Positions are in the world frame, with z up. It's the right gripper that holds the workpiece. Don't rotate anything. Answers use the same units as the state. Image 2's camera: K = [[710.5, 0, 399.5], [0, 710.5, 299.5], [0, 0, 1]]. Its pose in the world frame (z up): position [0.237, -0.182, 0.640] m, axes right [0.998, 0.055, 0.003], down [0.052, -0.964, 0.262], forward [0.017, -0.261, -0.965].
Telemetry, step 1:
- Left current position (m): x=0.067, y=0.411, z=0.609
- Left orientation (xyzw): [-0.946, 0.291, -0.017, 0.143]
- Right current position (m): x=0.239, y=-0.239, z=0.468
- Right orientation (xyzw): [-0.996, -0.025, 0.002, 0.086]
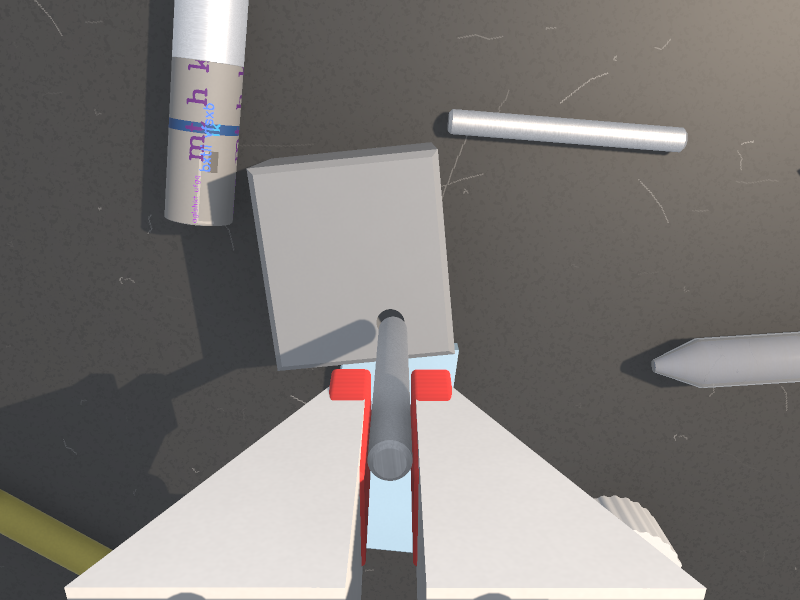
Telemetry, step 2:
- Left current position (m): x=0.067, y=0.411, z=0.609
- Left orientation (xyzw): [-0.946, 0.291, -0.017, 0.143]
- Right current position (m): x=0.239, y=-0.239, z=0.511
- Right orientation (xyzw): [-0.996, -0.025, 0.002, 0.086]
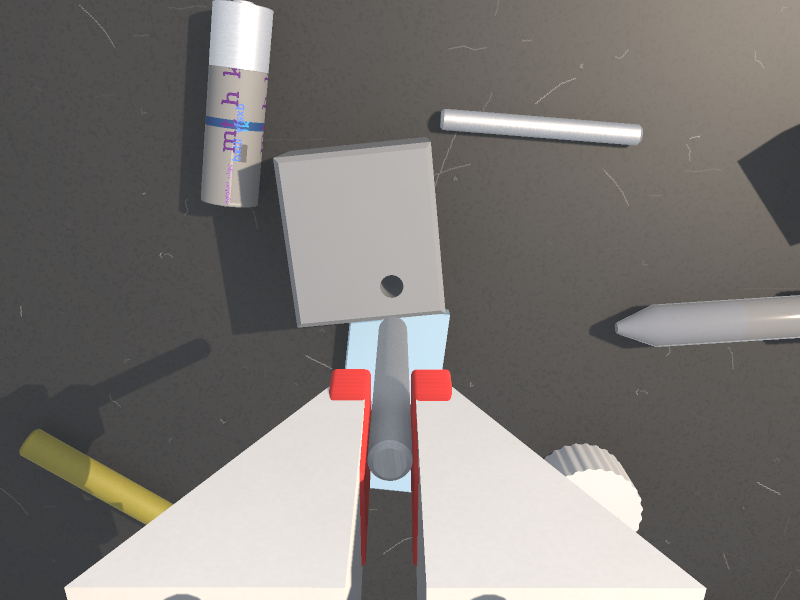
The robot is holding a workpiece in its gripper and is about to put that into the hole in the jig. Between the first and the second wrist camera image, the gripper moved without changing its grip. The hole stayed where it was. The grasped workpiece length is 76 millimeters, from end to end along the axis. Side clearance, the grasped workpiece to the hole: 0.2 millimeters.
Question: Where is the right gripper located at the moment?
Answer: x=0.239, y=-0.239, z=0.511
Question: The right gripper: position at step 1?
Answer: x=0.239, y=-0.239, z=0.468
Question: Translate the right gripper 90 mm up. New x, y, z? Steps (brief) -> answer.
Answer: Now at x=0.239, y=-0.239, z=0.511
Move by x=0.000, y=0.000, z=0.090
x: 0.239 + 0.000 = 0.239
y: -0.239 + 0.000 = -0.239
z: 0.511 + 0.090 = 0.601
Answer: x=0.239, y=-0.239, z=0.601
